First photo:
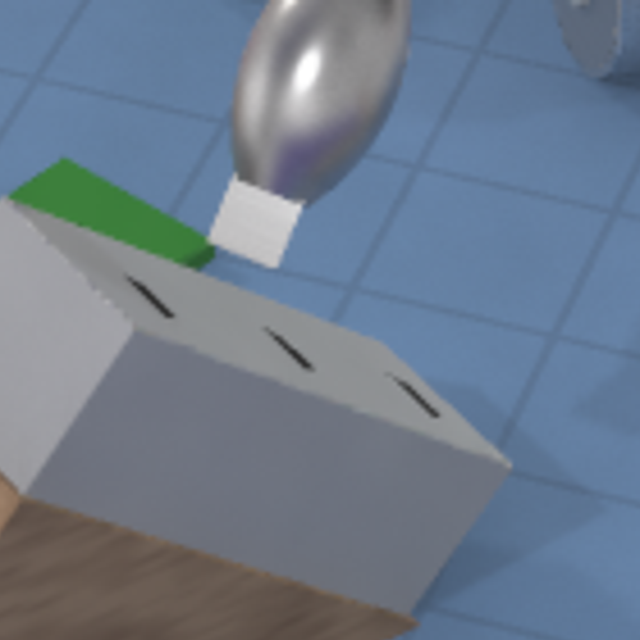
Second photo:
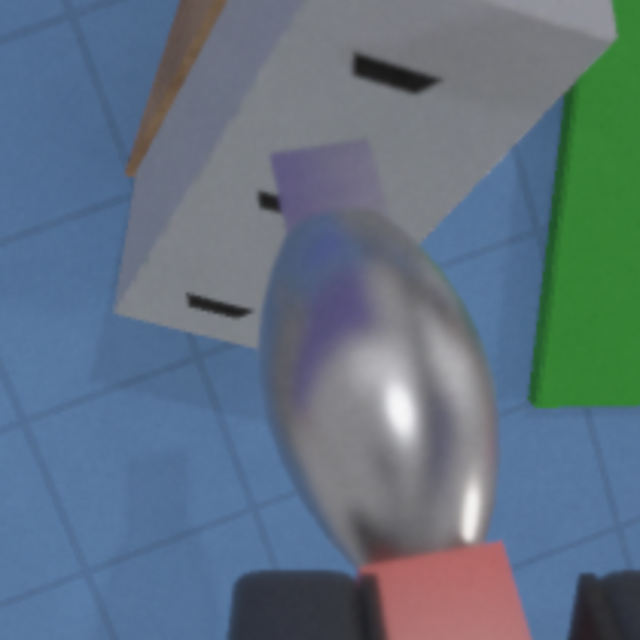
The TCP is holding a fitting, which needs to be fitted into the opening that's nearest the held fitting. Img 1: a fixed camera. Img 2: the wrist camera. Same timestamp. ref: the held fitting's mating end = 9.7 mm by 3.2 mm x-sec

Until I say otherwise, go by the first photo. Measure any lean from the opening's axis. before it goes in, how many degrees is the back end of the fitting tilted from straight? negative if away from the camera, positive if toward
-10.7°

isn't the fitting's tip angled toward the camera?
yes

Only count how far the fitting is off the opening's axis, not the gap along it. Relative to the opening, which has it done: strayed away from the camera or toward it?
toward

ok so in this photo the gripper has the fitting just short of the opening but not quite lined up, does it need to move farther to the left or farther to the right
farther to the left

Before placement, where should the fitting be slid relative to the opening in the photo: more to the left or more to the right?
It should be slid more to the left.

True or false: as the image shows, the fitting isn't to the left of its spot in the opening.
True

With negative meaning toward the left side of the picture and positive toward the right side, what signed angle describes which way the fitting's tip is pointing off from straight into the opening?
+12.0°

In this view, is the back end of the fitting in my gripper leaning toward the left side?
Yes

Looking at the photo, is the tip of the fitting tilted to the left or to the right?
To the right.
